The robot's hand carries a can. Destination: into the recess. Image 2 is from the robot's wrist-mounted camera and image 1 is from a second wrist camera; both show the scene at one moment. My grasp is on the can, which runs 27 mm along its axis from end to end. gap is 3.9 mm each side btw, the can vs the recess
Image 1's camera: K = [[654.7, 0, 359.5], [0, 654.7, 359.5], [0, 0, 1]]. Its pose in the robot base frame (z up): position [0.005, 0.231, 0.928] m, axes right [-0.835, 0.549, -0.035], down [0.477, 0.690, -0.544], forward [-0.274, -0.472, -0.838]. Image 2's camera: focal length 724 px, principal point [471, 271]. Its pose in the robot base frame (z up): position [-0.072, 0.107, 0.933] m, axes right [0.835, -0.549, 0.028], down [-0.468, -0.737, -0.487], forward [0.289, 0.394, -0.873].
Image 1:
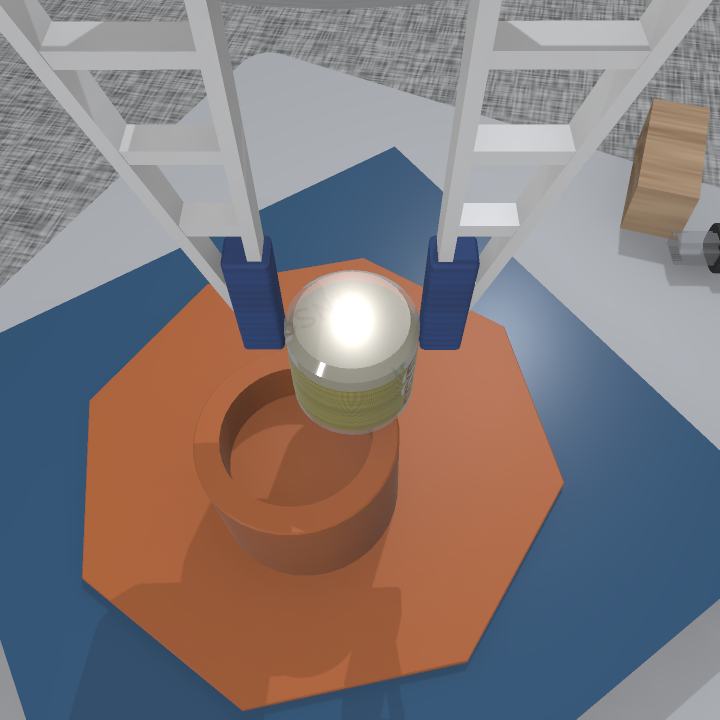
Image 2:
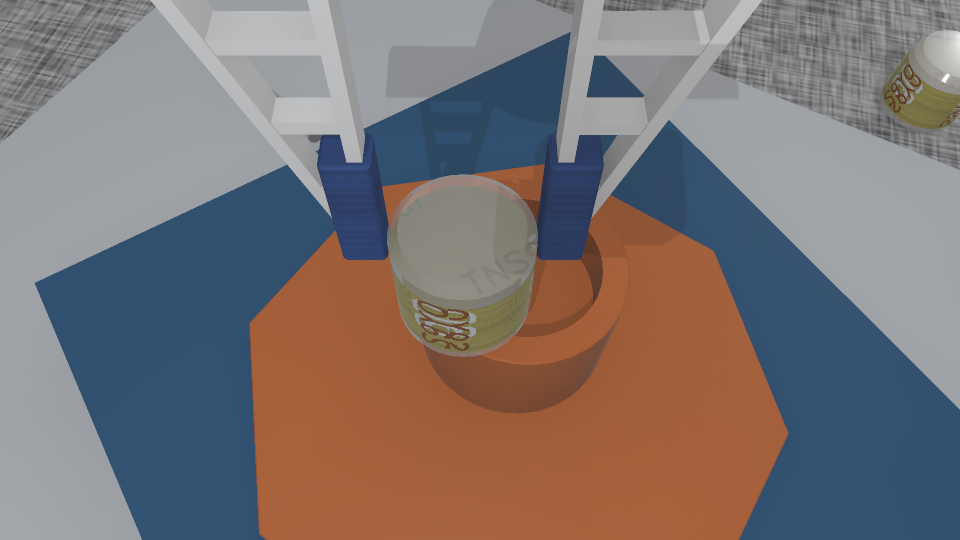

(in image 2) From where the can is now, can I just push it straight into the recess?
No. Tilt the can's back end 2° to the right, pivoting on its lower end. Move the can 11.8 mm to the right and 12.2 mm further from the camera. Then guide it straight in.
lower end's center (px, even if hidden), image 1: [353, 384]
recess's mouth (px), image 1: [296, 432]
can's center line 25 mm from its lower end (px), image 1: [352, 324]
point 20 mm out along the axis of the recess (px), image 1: [284, 388]
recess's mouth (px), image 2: [523, 264]
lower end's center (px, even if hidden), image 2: [464, 301]
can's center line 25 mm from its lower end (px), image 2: [462, 234]
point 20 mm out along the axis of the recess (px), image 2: [533, 213]
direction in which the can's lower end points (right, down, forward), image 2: [0.00, 0.52, 0.86]
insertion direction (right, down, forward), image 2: [-0.03, 0.49, 0.87]
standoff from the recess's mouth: 2.8 mm
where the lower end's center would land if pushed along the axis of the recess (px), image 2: [463, 307]
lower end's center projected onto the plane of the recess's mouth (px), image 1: [354, 390]

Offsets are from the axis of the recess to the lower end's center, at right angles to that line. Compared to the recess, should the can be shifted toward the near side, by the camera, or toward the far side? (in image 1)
Toward the near side, 8.3 mm.

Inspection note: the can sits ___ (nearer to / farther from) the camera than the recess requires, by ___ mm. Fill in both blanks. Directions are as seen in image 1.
Farther from, 8.3 mm
